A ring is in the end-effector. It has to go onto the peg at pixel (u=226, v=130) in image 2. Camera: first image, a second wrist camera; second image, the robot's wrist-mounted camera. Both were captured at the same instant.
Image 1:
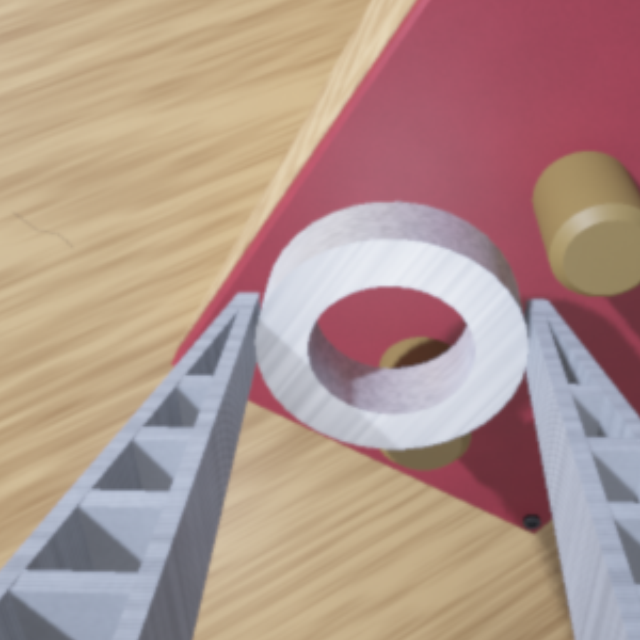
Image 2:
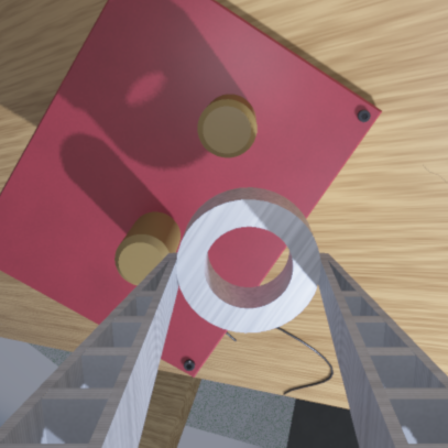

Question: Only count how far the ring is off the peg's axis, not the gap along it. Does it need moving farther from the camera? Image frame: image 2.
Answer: No.

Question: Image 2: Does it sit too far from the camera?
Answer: Yes.

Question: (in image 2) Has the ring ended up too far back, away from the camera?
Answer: Yes

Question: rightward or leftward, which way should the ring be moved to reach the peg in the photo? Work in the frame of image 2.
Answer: leftward
